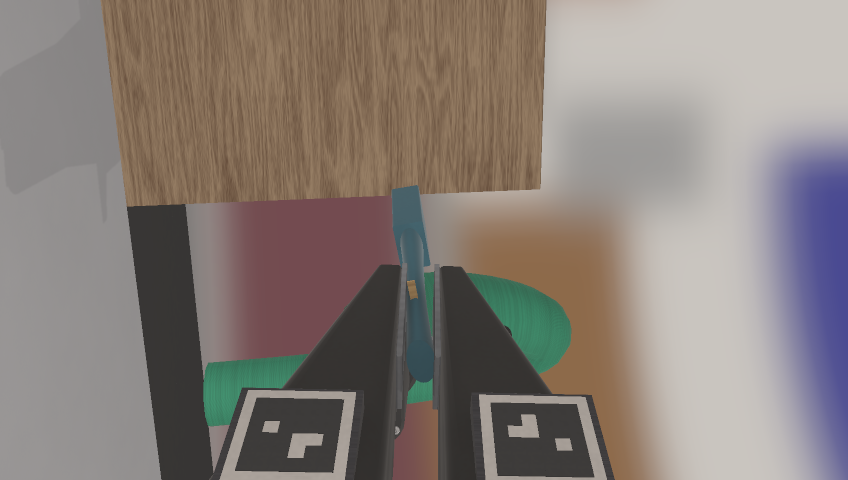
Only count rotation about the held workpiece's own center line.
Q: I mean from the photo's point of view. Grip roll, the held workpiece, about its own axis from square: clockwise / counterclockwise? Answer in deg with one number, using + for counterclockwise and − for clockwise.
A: +11
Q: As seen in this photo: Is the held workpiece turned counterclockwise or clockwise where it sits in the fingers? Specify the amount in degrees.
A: Counterclockwise, 11 deg
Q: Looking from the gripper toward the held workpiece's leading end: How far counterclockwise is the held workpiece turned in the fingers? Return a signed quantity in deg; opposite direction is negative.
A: +11
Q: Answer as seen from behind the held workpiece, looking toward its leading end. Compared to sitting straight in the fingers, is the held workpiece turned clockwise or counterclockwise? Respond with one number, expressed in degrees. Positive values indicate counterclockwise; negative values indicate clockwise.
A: +11
